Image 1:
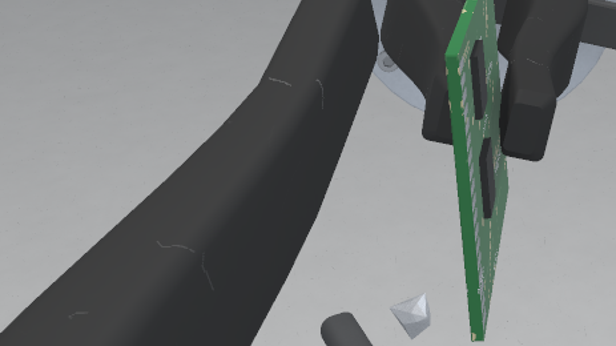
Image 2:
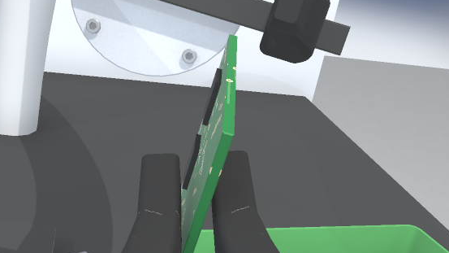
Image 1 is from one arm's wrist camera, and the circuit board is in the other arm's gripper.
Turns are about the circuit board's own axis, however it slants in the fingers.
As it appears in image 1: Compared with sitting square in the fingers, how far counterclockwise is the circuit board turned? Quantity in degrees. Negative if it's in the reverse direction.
18

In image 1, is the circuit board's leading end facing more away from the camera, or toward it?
Toward

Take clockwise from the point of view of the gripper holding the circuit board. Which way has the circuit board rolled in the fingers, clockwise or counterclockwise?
Clockwise
